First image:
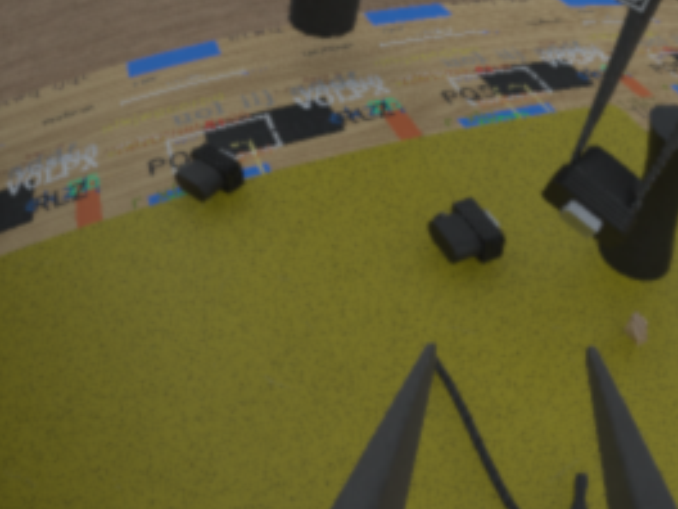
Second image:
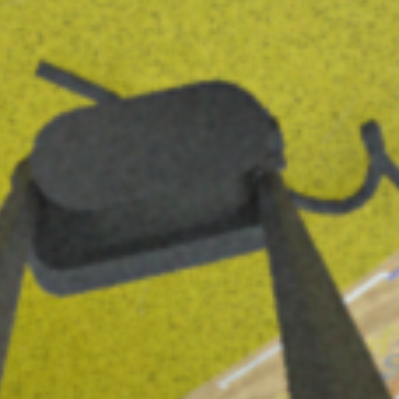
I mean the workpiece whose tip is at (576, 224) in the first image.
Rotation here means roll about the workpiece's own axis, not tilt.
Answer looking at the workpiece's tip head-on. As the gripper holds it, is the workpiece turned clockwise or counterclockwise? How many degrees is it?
clockwise, 15 degrees
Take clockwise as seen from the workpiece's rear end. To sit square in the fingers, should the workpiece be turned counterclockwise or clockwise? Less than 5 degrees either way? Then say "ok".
clockwise
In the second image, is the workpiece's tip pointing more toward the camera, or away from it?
away
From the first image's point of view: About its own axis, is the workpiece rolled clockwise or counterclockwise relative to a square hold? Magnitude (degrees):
clockwise, 15 degrees
